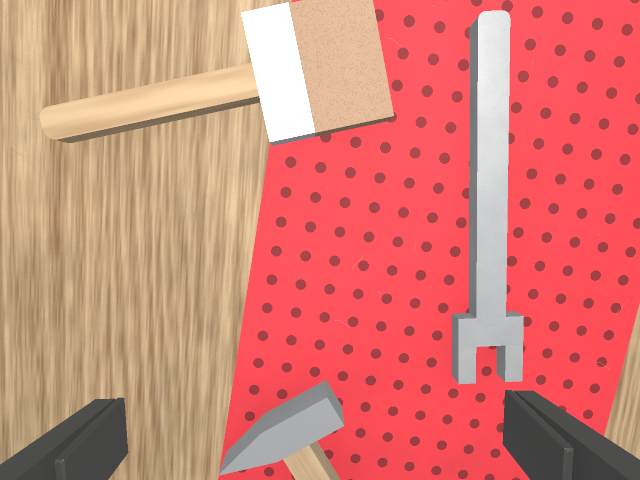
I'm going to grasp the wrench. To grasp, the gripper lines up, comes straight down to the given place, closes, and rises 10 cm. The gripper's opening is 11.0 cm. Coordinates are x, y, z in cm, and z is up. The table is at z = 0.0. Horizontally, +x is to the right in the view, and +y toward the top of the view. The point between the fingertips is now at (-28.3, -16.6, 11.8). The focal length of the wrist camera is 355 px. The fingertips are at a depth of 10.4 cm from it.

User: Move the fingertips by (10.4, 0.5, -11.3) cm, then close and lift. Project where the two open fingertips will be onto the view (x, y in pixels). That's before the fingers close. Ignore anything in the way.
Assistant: (395, 300) and (574, 297)

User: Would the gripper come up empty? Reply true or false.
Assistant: false
